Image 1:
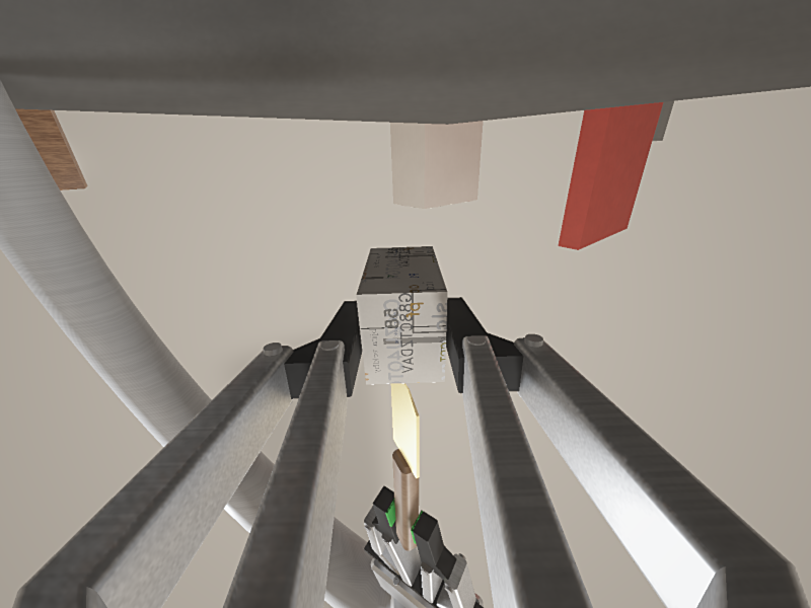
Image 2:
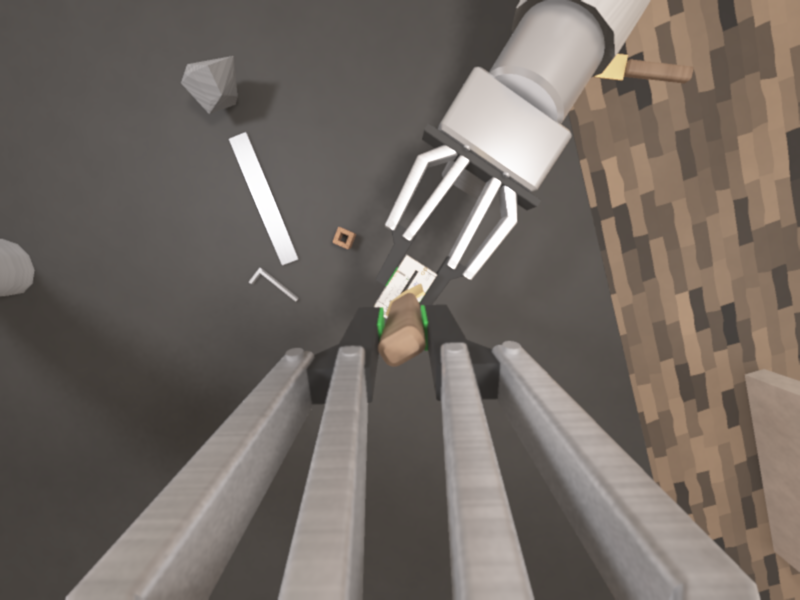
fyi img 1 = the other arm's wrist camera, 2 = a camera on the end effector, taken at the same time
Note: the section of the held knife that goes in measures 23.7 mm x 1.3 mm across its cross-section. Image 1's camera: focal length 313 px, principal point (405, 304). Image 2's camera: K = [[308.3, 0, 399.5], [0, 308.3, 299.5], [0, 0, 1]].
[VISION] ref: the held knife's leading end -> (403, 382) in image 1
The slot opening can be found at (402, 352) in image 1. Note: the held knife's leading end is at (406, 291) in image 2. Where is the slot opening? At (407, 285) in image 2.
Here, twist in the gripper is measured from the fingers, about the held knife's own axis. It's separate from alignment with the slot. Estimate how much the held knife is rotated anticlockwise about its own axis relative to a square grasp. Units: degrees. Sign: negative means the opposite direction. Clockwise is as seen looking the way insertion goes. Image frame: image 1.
29

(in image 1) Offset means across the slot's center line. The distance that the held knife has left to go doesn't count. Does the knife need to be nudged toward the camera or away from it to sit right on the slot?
Toward it

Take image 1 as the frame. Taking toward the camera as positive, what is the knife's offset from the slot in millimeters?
-2.5 mm

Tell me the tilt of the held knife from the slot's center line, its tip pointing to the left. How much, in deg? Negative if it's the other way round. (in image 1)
-1

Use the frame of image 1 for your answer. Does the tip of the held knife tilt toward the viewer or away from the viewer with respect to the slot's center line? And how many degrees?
1 degree toward

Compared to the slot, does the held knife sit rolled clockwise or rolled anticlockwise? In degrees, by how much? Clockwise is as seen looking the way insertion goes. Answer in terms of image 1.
26 degrees clockwise

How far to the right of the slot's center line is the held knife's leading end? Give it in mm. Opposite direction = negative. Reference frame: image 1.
-0.2
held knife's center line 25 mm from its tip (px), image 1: (404, 425)
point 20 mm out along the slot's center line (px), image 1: (404, 393)
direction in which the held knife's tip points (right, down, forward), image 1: [-0.02, -0.89, -0.46]
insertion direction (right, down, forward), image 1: [-0.03, -0.90, -0.44]
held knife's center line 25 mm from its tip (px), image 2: (405, 297)
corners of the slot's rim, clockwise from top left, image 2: (415, 269), (419, 271), (400, 300), (396, 298)
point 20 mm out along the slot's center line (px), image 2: (408, 289)
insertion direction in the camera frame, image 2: [0.01, -0.17, 0.98]
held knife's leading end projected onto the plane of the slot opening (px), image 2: (405, 287)
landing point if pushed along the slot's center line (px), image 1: (402, 349)
